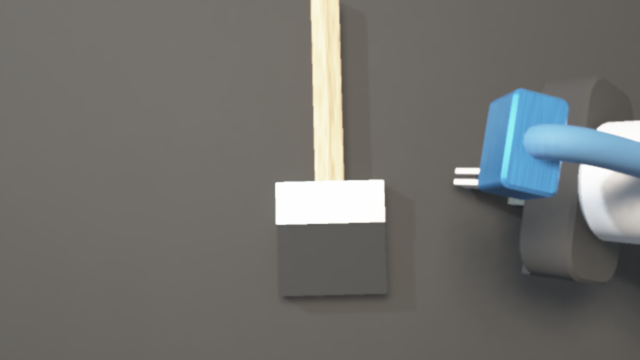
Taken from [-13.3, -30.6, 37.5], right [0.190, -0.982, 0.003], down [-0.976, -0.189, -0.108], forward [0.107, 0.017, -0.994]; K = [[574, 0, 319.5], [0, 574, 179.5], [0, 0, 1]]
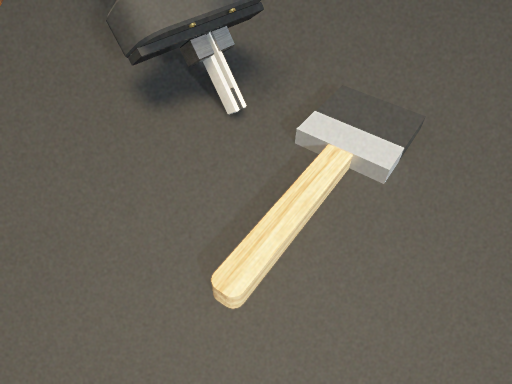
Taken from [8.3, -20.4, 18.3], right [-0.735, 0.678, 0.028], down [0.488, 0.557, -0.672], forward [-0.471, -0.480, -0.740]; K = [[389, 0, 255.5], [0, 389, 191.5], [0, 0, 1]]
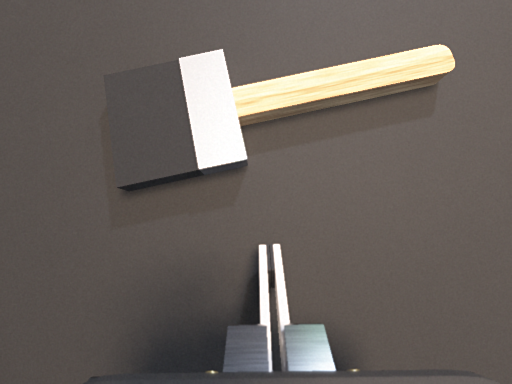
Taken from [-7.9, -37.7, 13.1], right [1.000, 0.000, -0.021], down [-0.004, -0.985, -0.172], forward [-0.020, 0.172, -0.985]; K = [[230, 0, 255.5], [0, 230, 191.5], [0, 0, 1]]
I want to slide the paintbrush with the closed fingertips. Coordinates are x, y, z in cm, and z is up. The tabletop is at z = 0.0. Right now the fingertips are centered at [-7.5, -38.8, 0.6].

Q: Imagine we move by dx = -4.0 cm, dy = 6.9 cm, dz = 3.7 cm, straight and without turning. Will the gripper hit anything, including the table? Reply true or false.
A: false
